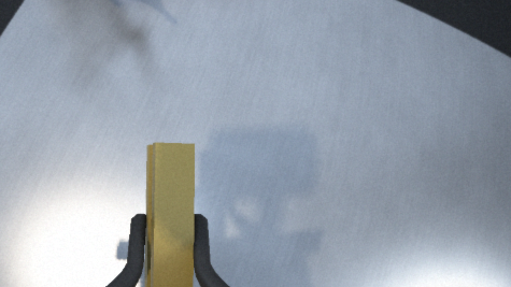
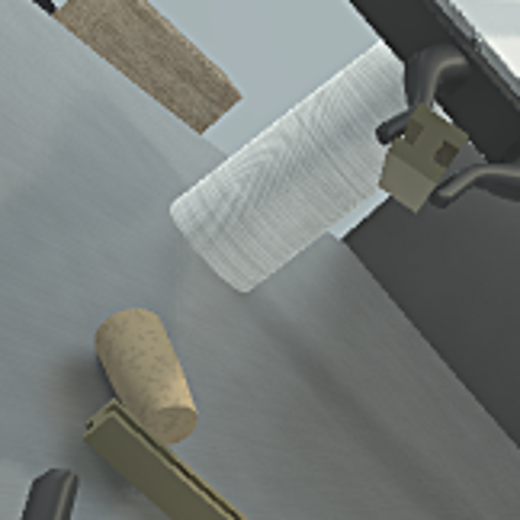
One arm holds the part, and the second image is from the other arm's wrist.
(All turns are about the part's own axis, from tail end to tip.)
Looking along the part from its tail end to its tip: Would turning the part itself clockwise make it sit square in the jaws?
no

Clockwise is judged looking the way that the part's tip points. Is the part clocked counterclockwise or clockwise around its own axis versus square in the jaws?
clockwise

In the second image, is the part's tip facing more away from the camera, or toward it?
toward
